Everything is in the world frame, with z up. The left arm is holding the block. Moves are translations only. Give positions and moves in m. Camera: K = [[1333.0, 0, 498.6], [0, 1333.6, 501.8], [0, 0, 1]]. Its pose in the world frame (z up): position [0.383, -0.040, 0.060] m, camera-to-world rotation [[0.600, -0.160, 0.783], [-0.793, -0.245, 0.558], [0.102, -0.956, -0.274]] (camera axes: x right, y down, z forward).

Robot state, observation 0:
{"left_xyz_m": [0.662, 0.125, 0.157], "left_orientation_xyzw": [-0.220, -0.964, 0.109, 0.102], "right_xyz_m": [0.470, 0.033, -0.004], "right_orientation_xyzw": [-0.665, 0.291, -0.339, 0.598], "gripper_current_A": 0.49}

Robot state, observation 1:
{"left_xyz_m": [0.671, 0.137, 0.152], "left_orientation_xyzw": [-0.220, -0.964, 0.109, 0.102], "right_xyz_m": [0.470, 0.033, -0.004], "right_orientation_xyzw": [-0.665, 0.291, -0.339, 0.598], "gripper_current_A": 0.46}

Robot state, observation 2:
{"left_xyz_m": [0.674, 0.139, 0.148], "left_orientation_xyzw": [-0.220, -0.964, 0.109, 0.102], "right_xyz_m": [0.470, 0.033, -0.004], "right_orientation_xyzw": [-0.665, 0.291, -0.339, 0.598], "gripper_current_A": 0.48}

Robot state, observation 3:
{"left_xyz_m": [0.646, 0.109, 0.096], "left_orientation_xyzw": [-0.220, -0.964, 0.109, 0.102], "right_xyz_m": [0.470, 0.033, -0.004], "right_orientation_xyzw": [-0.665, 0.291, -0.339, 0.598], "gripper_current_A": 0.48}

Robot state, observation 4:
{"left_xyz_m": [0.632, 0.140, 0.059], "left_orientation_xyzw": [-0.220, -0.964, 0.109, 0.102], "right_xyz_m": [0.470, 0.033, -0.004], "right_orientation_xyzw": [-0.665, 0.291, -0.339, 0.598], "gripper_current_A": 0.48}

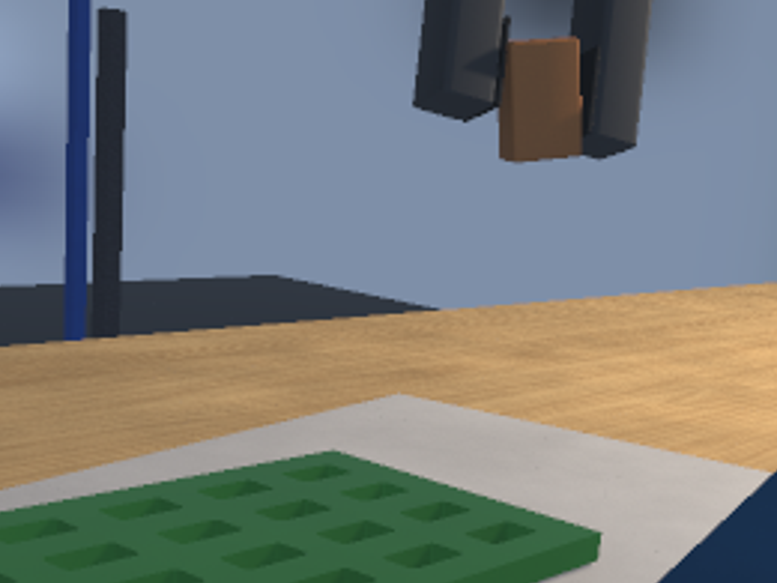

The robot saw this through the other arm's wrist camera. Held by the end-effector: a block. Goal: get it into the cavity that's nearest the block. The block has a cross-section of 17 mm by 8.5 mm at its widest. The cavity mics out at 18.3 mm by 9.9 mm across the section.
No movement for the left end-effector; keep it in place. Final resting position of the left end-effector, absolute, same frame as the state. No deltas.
[0.632, 0.140, 0.059]
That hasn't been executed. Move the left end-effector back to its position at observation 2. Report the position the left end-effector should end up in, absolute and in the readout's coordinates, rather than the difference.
[0.674, 0.139, 0.148]
